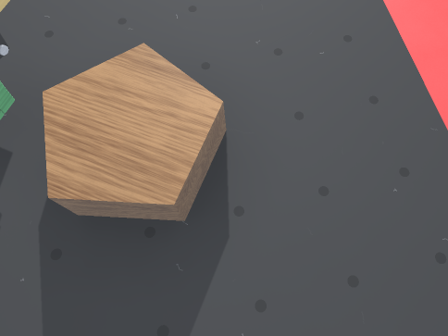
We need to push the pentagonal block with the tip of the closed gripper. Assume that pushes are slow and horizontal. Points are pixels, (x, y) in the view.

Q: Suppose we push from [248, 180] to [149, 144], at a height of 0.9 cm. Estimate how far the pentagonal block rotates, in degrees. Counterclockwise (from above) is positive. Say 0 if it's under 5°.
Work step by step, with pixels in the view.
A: In the view, it goes mostly left.
The center of mass is at [136, 137]. Projected to the push's height, it's at [139, 142].
The push's line passes through the center of mass.
Pushing left, through the center of mass, slides it with almost no turn.
Answer: 0
